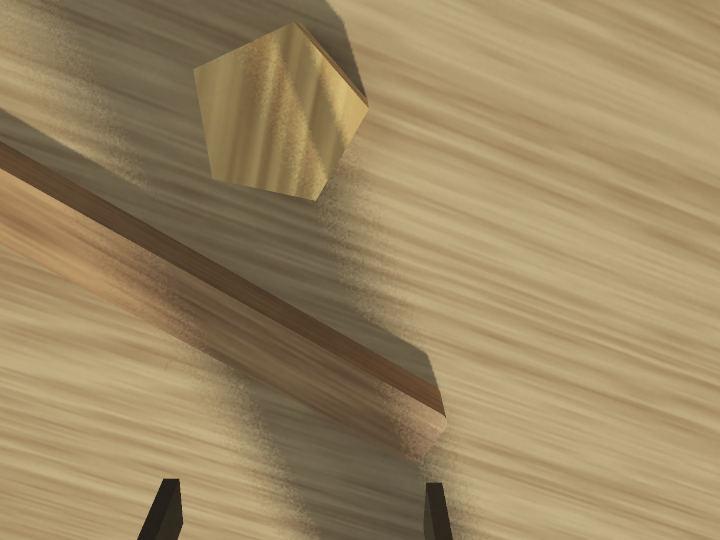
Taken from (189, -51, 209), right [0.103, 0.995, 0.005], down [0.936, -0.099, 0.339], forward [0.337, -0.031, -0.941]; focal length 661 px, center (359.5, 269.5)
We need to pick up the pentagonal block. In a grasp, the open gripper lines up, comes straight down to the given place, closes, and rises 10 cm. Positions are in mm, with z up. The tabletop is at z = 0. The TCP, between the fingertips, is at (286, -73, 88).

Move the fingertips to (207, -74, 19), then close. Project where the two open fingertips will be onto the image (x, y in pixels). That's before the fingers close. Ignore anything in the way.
(184, 106) and (377, 110)

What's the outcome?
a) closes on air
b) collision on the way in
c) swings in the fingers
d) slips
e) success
e

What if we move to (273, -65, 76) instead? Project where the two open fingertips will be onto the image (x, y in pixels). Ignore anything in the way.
(218, 414) and (450, 418)

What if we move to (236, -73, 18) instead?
(207, 204) and (389, 207)

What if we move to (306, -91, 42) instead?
(174, 458) and (354, 460)
